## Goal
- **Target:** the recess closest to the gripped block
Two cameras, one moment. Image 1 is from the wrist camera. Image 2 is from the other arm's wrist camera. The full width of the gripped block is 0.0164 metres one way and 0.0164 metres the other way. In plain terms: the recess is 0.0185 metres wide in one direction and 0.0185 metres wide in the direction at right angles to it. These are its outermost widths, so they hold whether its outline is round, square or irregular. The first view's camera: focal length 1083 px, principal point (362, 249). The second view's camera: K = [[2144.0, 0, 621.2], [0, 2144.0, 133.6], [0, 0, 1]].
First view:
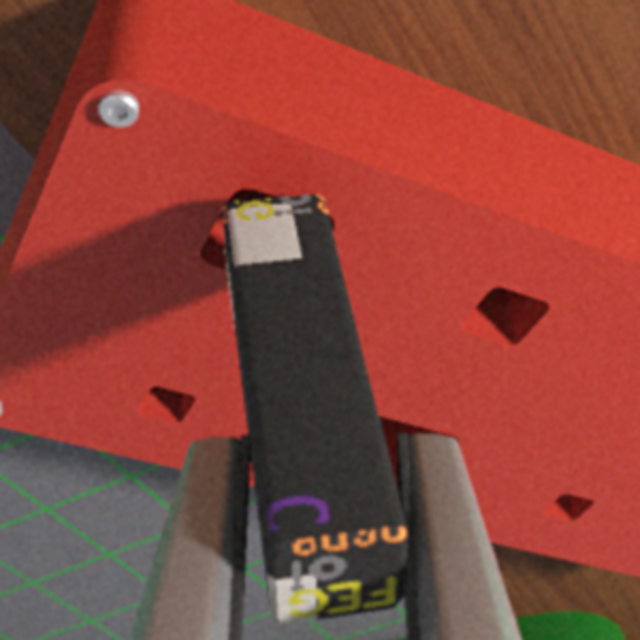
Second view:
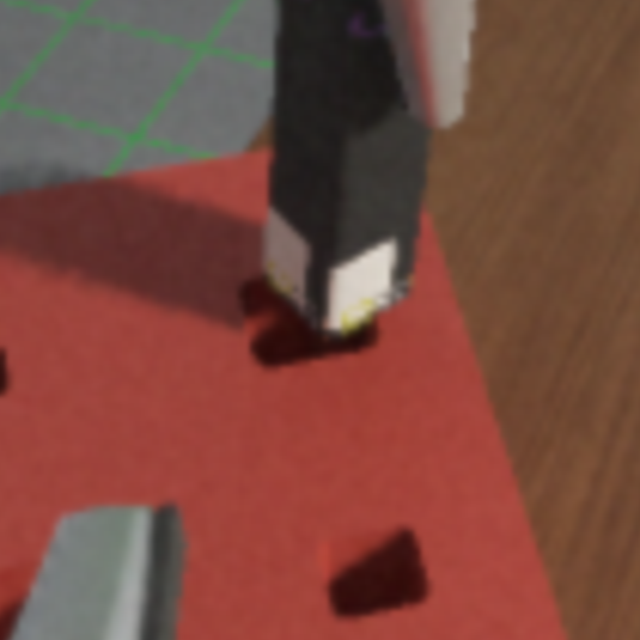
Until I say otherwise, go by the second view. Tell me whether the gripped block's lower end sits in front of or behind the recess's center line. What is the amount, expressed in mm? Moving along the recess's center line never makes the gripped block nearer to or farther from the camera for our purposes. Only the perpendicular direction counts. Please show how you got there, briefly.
The second view: tip at (338, 285), recess at (308, 313)
The first view: tip at (274, 234), recess at (267, 239)
Let g be the gap along the axis, d the offset away from the second view's camera, and s the offset to the right in the second view
s ≈ 4.6 mm
In the second view it looks 3.6 mm out along the axis: 0.69 g + 0.73 d - 0.01 s = 3.6
In the first view it looks -0.8 mm out along the axis: 0.68 g - 0.38 d - 0.63 s = -0.8
Solving: g = 3.8 mm, d = 1.4 mm
Final answer: behind, 1.4 mm
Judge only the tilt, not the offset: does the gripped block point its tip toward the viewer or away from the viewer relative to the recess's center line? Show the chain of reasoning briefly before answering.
Tip at (338, 285)
50 mm back along its center line: (360, 30)
If it were straight, that would be at (316, 17)
The difference has a component of 14.9 px toward the viewer
At about 4.89 px/mm, that's 14.9 / 4.89 = 3.0 mm
Its tail end leans asin(3.0 / 50) = 3° that way, so its tip points away from the viewer
Final answer: away
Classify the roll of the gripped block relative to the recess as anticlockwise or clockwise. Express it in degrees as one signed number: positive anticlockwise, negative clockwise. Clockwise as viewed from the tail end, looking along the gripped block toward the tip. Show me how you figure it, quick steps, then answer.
Across its tip, its midline runs from (297, 307) to (378, 263)
Matched to the recess, that would run from (288, 291) to (387, 279)
So it's rolled about 26° anticlockwise
Final answer: 26
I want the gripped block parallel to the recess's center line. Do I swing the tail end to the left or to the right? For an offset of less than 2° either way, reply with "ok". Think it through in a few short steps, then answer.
Tip at (338, 285)
50 mm back along its center line: (360, 30)
If it were straight, that would be at (316, 17)
The difference has a component of 42.0 px to the right
At about 7.81 px/mm, that's 42.0 / 7.81 = 5.4 mm
Its tail end leans asin(5.4 / 50) = 6° that way, so its tip points to the left
Final answer: left
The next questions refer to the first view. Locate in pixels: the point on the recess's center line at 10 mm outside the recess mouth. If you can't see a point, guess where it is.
(267, 282)
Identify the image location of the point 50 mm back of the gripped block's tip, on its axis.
(320, 481)
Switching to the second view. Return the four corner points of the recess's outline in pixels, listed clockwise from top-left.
(235, 280), (359, 257), (384, 347), (255, 371)
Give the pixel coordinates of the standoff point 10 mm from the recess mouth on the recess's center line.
(304, 265)
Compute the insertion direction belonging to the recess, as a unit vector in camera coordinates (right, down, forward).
[-0.03, 0.74, 0.67]
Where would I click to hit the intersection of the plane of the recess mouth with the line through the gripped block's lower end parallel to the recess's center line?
(339, 303)
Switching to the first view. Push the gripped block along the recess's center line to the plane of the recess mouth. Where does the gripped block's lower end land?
(274, 219)
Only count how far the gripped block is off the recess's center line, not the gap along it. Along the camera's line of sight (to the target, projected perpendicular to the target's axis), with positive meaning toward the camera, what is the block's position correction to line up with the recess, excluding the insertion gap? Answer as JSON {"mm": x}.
{"mm": -4.6}
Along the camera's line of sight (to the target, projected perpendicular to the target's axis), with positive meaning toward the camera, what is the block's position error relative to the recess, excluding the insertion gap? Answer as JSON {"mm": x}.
{"mm": 4.6}
